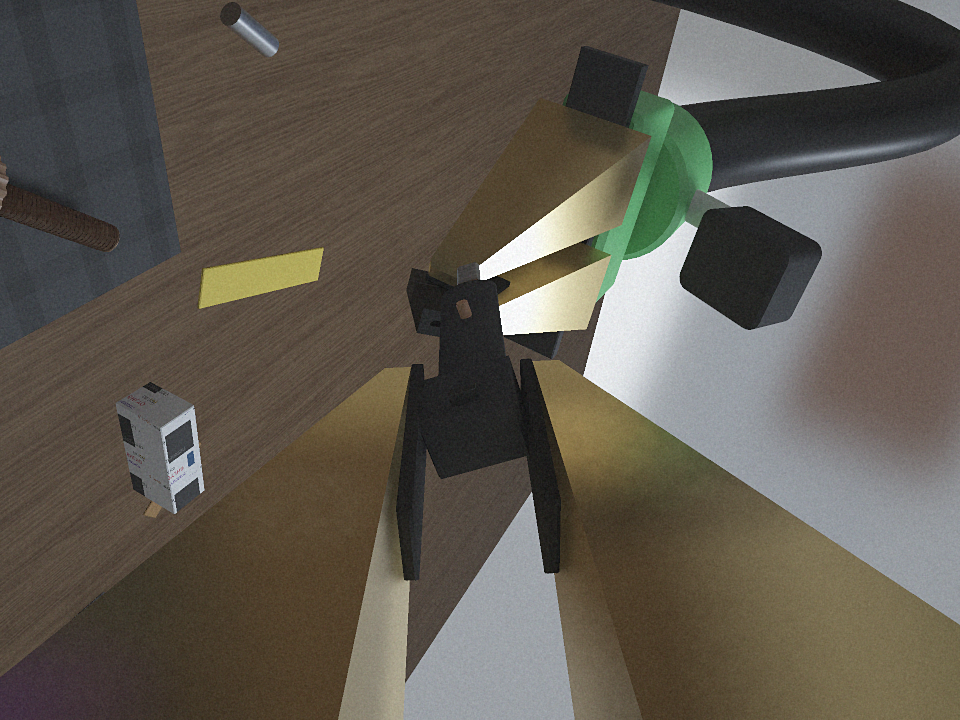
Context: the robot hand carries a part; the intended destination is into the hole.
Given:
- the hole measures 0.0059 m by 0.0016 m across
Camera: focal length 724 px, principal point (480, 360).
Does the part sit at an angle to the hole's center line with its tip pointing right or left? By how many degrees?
8° right
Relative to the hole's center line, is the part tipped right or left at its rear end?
left
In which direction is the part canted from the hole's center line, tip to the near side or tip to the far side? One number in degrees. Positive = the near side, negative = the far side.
-3
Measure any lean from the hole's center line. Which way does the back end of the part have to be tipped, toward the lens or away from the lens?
Away from the lens
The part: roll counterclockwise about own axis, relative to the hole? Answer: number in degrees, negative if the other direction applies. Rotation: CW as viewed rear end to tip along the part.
34
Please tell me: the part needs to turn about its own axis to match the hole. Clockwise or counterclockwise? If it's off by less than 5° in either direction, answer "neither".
clockwise
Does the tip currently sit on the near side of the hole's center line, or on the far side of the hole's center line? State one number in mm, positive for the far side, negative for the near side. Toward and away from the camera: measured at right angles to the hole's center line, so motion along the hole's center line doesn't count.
-15.8
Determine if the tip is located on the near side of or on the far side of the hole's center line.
near side
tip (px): (467, 266)
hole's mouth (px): (441, 324)
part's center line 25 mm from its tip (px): (469, 311)
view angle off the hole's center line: 26°
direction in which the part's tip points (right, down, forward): [-0.03, -0.46, 0.89]
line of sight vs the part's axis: 20°
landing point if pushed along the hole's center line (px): (460, 252)
